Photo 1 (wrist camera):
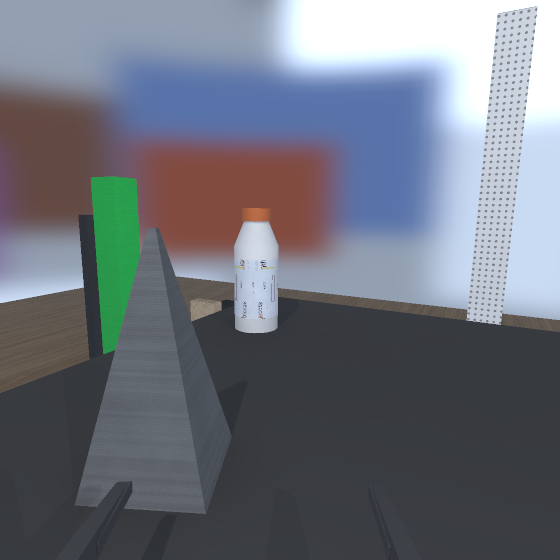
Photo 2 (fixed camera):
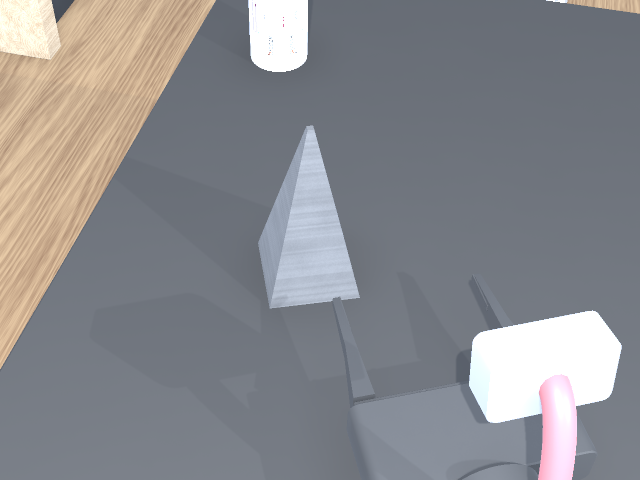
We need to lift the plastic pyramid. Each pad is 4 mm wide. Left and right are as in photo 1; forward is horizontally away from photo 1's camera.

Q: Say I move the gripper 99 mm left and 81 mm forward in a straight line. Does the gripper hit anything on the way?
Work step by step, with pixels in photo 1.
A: Path of the gripper's tip: (250, 487) to (81, 382)
Height above the table: 31 mm to 31 mm
After 86 mm, a finger hits the plastic pyramid at (206, 412).
Answer: Yes
